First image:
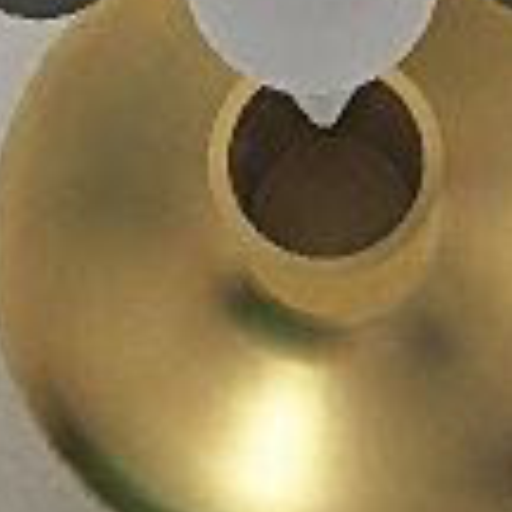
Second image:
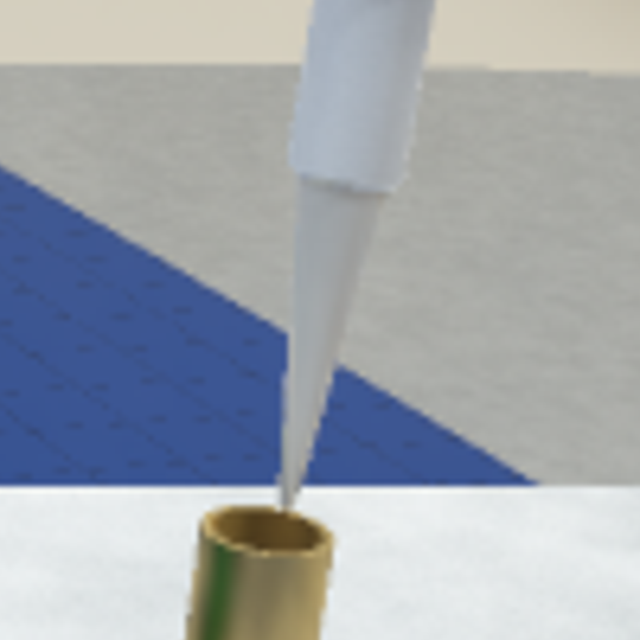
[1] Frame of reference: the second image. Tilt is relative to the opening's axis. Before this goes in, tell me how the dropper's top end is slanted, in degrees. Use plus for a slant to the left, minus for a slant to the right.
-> -1.6°

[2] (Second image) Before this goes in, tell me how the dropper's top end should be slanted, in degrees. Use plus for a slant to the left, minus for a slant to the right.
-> +1.6°

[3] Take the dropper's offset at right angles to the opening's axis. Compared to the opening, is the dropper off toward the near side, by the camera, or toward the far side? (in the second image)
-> Toward the far side, 2.5 mm.

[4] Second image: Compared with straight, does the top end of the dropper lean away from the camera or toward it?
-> away

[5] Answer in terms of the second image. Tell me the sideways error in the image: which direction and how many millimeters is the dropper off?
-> Right, 1.8 mm
